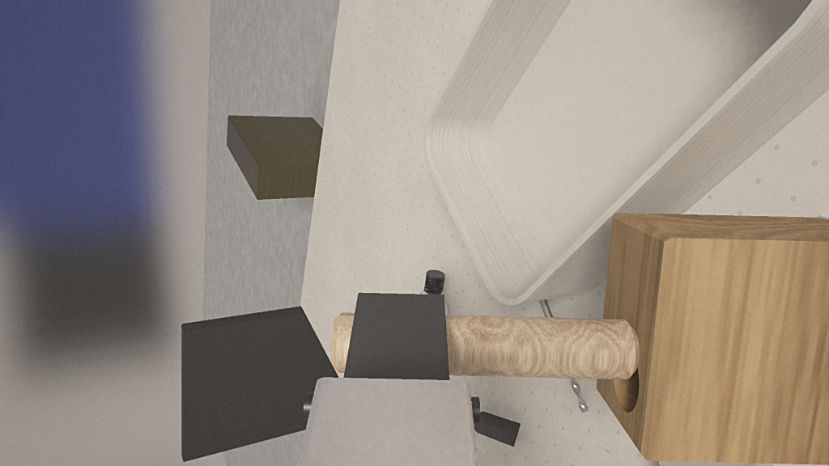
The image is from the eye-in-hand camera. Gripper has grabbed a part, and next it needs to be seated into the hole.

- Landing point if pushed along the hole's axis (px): [630, 349]
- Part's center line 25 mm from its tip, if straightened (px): [538, 347]
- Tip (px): [630, 349]
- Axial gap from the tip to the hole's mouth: 0.2 mm
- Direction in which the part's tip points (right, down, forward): [1.00, 0.02, 0.00]
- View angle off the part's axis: 69°
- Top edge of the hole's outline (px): [623, 342]

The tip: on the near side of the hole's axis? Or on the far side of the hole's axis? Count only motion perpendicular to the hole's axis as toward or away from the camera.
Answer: Near side

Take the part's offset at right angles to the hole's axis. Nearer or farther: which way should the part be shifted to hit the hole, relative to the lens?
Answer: Farther
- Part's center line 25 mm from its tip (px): [538, 347]
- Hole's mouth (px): [625, 376]
